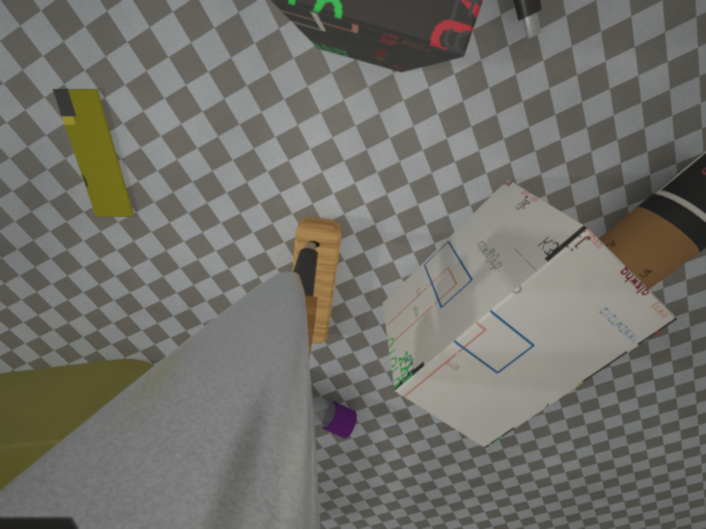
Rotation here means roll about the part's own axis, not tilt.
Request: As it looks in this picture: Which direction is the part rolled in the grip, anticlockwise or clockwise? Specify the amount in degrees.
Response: clockwise, 8°
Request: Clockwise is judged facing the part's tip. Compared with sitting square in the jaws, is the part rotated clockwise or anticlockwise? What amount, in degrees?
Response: anticlockwise, 8°
